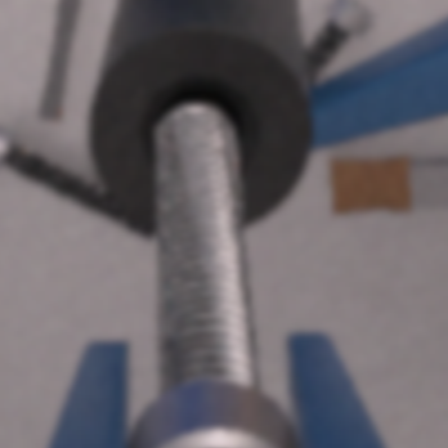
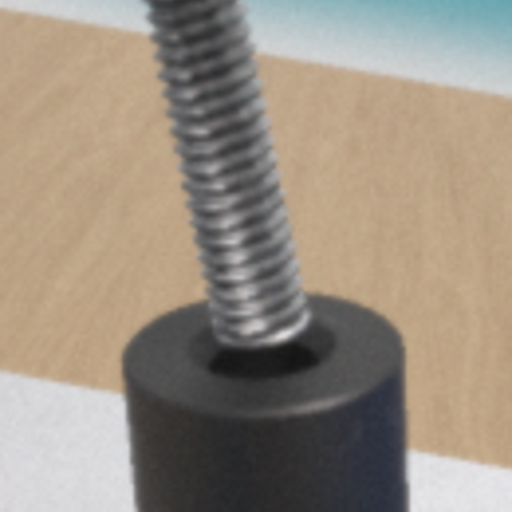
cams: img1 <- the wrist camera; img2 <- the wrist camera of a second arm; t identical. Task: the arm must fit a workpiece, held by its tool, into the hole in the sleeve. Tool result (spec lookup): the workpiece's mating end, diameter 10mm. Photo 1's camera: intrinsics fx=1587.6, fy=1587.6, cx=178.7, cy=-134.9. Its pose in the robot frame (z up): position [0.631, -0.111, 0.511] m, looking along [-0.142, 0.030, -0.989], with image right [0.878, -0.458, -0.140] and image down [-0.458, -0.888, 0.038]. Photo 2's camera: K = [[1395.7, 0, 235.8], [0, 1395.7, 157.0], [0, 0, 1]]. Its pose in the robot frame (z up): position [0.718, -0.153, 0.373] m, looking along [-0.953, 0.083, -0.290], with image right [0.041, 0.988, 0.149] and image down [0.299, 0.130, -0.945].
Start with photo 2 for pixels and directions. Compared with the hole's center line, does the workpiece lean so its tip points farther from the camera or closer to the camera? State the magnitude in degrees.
0°
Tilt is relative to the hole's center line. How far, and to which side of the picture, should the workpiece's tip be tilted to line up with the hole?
8° to the left
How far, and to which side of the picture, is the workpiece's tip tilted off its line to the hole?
8° to the right
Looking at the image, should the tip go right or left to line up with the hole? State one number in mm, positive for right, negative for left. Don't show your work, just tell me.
0
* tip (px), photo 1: [195, 139]
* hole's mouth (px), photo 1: [199, 133]
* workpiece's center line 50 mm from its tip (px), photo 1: [210, 402]
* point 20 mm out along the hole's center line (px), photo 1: [194, 202]
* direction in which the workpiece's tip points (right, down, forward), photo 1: [-0.02, -0.34, 0.94]
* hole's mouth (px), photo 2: [262, 345]
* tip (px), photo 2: [262, 328]
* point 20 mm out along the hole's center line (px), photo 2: [250, 156]
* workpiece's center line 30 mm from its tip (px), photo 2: [202, 42]
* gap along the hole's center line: 2 mm
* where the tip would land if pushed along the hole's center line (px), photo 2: [263, 343]
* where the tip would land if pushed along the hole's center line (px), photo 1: [195, 134]
